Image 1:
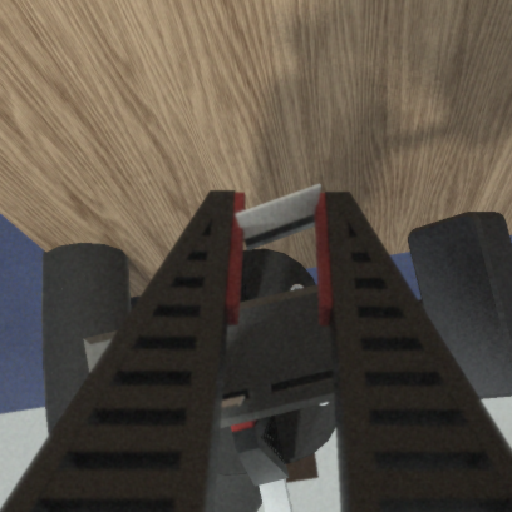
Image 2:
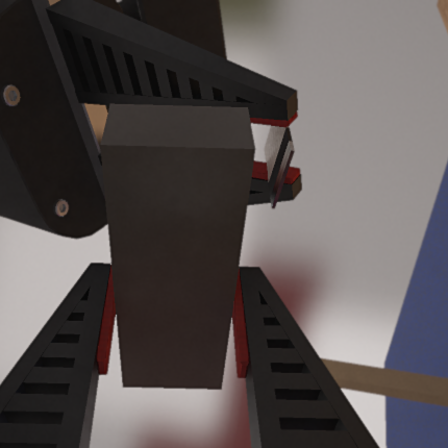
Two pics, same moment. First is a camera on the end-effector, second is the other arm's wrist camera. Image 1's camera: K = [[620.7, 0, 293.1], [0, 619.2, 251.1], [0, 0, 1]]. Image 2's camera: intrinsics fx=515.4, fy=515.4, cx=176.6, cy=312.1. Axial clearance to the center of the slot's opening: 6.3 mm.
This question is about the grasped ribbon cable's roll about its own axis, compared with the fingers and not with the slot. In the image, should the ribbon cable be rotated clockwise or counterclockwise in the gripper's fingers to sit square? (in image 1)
clockwise
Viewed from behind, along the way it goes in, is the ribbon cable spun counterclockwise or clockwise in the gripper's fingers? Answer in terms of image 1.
counterclockwise
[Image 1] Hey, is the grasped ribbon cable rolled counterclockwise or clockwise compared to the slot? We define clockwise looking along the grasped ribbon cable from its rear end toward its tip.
counterclockwise
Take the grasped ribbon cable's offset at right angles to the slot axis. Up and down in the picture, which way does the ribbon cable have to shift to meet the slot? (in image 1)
Down
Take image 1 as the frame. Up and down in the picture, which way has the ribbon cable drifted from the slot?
Up
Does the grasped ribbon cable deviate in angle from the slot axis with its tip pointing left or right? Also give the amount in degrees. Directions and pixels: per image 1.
0.7° right
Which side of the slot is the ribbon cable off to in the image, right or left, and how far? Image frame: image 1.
Left, 5.5 mm
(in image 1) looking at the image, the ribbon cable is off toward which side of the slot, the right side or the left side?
the left side
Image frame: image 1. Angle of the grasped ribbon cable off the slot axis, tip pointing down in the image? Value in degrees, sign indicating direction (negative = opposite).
2.1
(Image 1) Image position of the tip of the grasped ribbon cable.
(280, 236)
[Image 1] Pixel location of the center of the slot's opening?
(307, 379)
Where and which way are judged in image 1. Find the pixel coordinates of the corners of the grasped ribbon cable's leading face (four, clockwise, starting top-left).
(246, 247), (312, 223), (314, 226), (247, 250)
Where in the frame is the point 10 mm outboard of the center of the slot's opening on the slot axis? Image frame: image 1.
(309, 382)
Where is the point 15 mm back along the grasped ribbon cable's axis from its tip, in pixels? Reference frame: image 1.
(279, 218)
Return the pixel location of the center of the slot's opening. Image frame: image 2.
(144, 198)
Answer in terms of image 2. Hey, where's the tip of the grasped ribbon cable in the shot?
(282, 181)
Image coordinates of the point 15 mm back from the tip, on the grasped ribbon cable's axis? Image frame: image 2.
(276, 146)
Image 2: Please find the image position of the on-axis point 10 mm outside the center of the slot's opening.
(147, 172)
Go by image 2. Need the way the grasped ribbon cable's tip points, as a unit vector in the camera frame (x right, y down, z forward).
[-0.05, 0.71, -0.70]
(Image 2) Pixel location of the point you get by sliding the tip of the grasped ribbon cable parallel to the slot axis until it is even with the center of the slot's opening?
(286, 198)
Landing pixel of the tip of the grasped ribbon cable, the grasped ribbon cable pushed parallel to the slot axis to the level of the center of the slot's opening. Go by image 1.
(280, 242)
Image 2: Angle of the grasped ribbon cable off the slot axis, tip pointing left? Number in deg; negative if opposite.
2.2
